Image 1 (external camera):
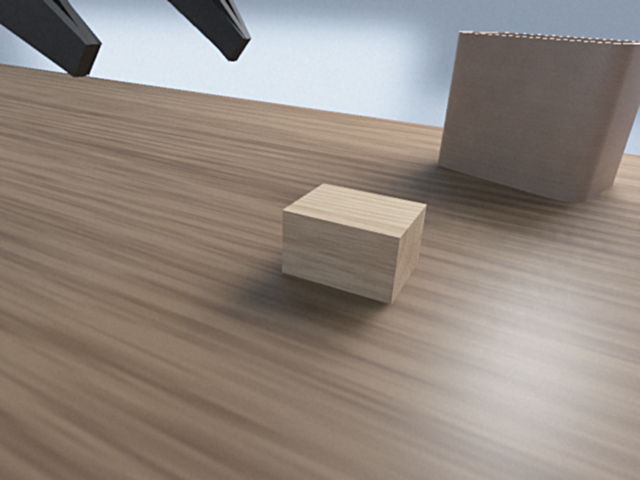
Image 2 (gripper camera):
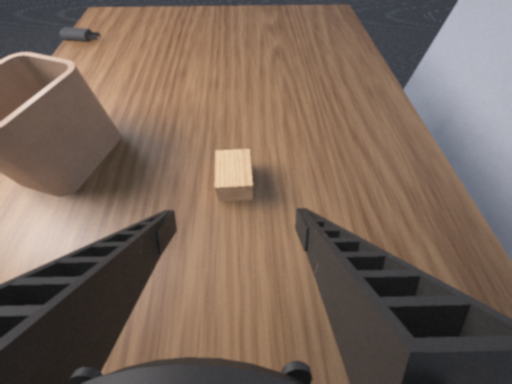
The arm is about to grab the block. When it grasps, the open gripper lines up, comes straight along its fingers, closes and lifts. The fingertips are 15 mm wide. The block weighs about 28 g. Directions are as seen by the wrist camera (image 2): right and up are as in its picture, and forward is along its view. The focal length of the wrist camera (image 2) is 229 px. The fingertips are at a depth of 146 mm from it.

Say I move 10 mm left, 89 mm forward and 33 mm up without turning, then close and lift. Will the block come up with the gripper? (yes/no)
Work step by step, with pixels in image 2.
Open fingertips: (196, 177) and (270, 176)
Their height above the table: 19 mm
Way in: clear.
The fingers overlap it by 19 mm from their tips.
Width at the pads: 36 mm
Once gripped, the pads press on it head-on.
Weight: about 28 g
Center of mass: (234, 175)
The pads can hold that.
Answer: yes

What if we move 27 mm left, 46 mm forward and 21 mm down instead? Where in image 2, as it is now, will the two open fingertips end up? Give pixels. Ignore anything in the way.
(162, 238) and (253, 237)

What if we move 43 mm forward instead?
(194, 213) and (286, 212)

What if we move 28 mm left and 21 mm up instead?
(132, 186) and (252, 185)

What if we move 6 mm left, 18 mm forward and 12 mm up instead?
(176, 201) and (283, 199)

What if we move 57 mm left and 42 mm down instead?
(86, 286) and (206, 284)

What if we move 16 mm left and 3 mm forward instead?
(152, 219) and (269, 217)
